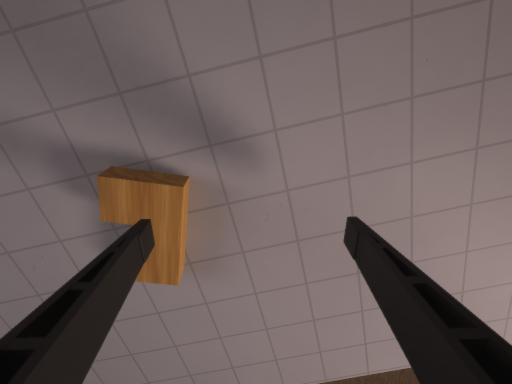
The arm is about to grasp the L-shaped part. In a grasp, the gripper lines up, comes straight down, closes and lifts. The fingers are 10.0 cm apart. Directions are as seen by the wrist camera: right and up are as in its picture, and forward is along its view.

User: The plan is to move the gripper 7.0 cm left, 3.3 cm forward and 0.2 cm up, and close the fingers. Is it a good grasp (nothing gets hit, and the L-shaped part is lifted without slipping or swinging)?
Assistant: Yes
